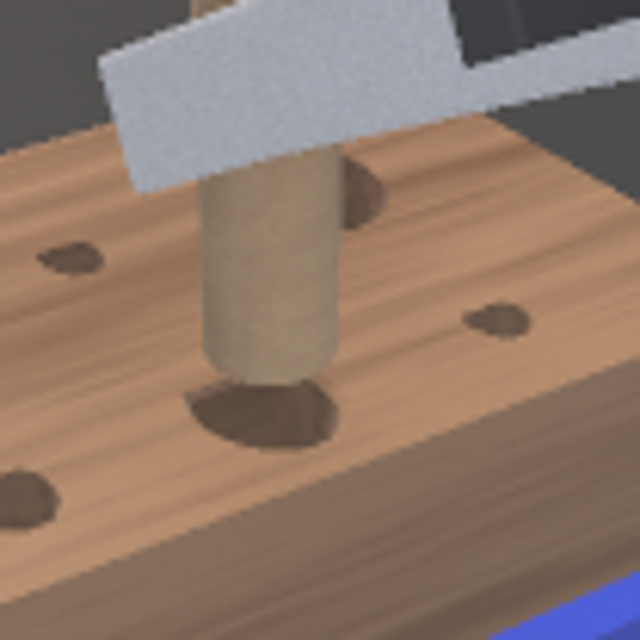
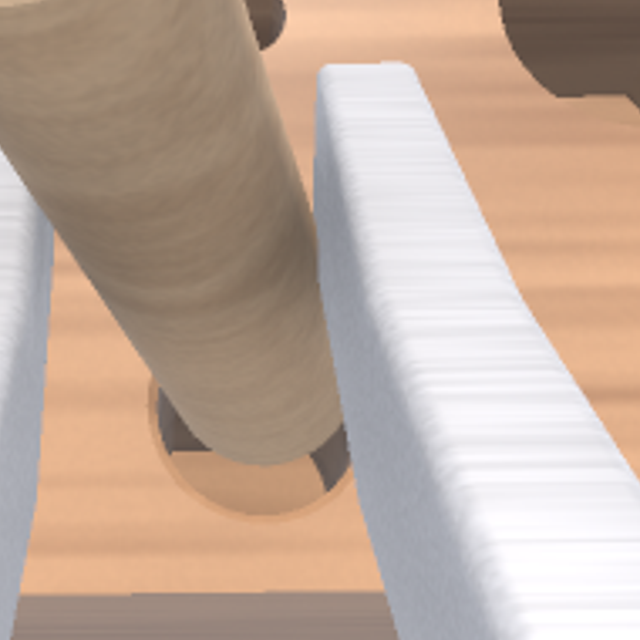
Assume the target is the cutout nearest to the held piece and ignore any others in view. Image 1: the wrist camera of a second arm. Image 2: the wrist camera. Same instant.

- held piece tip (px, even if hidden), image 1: [270, 345]
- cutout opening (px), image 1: [265, 402]
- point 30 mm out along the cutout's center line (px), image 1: [300, 189]
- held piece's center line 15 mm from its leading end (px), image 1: [269, 247]
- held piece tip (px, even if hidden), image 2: [264, 369]
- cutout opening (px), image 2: [260, 405]
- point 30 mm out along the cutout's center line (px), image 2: [281, 293]
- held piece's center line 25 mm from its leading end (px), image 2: [218, 275]
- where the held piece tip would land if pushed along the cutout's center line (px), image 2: [259, 396]
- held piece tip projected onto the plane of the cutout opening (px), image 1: [261, 399]
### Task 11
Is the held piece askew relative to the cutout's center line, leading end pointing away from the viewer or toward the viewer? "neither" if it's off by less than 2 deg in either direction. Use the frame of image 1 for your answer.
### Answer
away
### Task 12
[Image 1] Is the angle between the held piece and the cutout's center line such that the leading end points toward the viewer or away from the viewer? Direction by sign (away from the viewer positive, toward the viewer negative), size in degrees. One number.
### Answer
8.5
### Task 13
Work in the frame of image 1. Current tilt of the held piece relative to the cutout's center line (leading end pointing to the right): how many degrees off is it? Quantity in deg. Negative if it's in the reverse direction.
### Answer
7.5
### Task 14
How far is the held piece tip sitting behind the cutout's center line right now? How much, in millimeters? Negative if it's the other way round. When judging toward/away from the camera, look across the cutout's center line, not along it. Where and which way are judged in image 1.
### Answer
0.5
